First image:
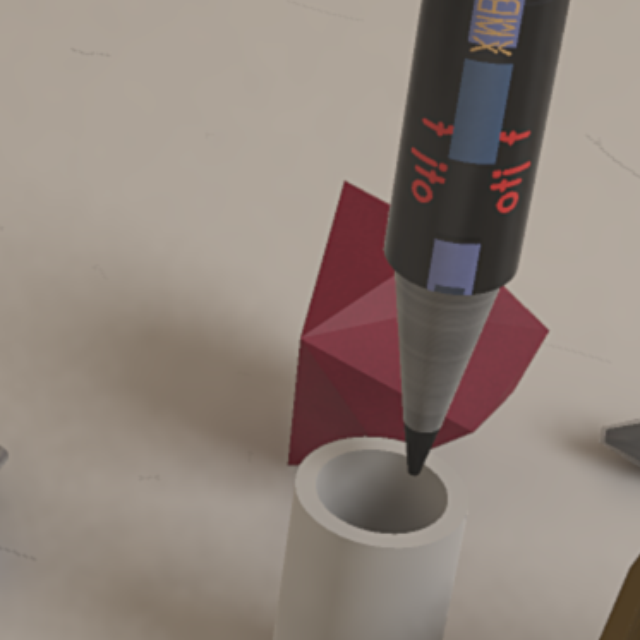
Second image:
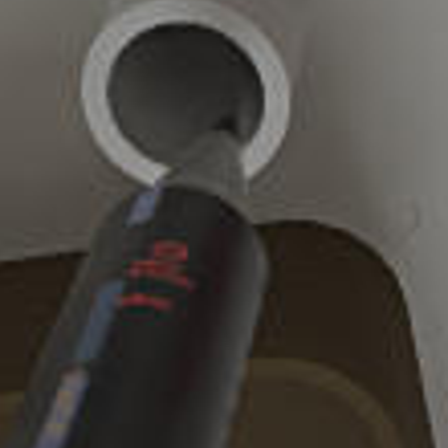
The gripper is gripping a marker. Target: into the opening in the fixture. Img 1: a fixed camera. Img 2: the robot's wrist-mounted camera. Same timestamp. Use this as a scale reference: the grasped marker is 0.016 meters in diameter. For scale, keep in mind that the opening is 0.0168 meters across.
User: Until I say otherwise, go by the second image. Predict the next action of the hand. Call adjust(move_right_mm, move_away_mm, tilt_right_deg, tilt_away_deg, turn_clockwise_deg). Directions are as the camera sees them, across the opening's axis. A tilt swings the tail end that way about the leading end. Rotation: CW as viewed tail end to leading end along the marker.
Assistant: adjust(-5.0, -0.5, 2, -1, 0)
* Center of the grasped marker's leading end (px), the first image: (413, 471)
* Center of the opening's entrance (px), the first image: (381, 490)
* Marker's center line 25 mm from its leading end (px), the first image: (440, 316)
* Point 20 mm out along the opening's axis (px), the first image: (403, 364)
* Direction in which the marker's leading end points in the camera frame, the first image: [-0.04, 0.79, 0.61]
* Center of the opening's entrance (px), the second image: (186, 97)
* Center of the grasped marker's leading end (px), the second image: (229, 119)
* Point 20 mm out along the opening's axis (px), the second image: (162, 173)
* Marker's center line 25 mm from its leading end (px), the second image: (194, 221)
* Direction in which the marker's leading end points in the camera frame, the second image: [0.04, -0.52, 0.86]
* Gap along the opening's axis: 1.2 mm
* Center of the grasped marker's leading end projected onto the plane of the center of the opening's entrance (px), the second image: (230, 115)
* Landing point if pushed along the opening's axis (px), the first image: (412, 478)
